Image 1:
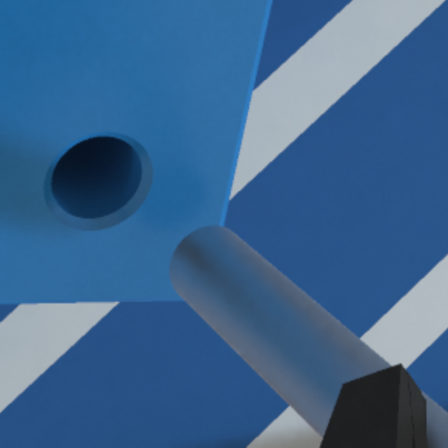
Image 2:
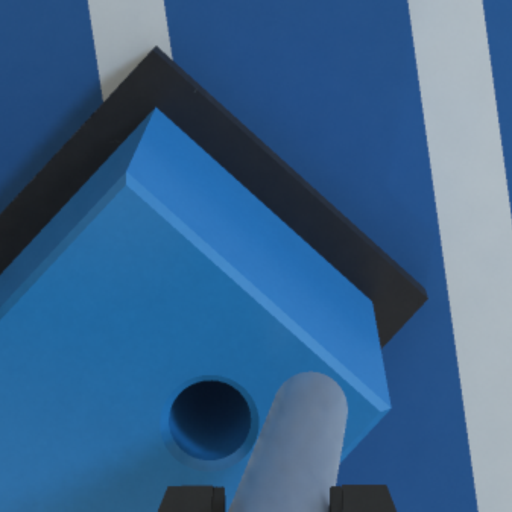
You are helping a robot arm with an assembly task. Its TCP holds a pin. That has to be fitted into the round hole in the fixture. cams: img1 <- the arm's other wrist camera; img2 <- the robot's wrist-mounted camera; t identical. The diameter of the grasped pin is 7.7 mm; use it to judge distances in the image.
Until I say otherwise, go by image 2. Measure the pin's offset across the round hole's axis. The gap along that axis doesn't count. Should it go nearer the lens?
No
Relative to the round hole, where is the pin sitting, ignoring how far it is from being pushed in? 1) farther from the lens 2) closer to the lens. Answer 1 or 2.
2
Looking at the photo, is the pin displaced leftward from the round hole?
No
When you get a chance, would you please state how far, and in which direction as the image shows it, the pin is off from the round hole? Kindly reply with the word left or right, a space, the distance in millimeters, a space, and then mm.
right 10 mm
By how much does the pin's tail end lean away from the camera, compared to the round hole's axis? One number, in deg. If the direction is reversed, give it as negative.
-9.3
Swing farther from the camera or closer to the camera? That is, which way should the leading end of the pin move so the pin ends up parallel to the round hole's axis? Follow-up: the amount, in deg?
9.3 deg closer
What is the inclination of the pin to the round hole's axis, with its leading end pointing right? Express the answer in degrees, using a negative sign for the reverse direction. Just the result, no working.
4.5
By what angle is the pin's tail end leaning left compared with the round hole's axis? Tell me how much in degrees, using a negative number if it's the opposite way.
4.5
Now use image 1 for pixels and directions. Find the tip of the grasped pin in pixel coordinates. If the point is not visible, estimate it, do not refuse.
(207,264)
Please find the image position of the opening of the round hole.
(99,181)
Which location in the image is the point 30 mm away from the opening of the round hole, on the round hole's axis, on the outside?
(179,348)
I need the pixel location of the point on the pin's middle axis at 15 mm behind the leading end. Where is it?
(269,320)
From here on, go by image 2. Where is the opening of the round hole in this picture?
(209,423)
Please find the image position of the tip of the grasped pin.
(310,410)
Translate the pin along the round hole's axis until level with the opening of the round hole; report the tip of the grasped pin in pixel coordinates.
(309,386)
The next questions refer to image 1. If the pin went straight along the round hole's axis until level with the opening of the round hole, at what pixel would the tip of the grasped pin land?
(188,230)
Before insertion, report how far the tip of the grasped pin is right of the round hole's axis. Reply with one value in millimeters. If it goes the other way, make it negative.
5
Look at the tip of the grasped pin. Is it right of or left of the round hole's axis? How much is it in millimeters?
5 mm right
